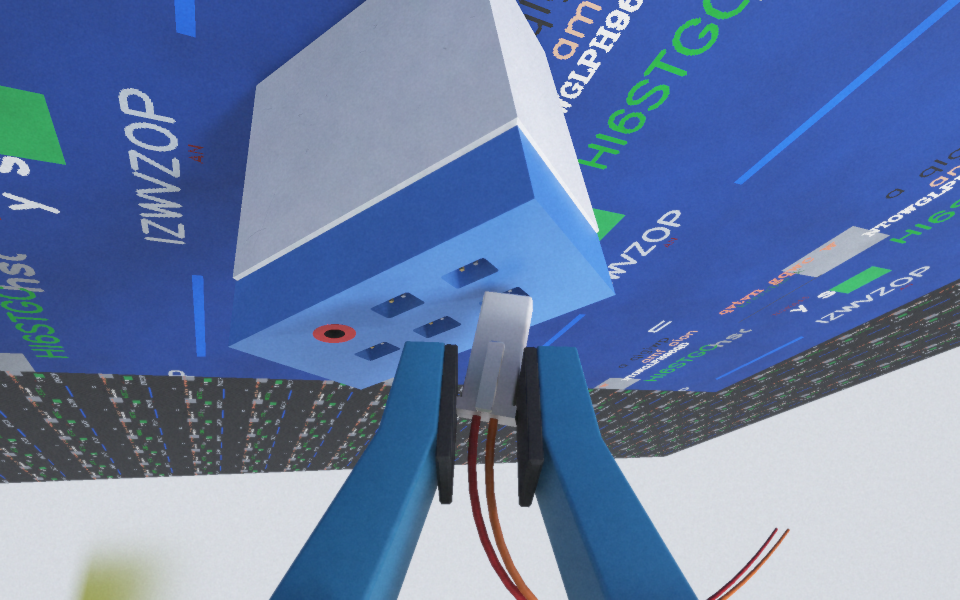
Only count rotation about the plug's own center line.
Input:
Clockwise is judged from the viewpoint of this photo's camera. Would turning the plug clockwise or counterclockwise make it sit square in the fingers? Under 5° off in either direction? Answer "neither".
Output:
clockwise
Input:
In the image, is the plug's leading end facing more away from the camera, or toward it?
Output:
away
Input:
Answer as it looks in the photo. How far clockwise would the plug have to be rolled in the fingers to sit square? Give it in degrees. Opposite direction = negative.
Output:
+8
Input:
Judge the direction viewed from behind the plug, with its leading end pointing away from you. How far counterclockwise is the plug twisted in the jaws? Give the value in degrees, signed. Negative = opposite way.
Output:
+8
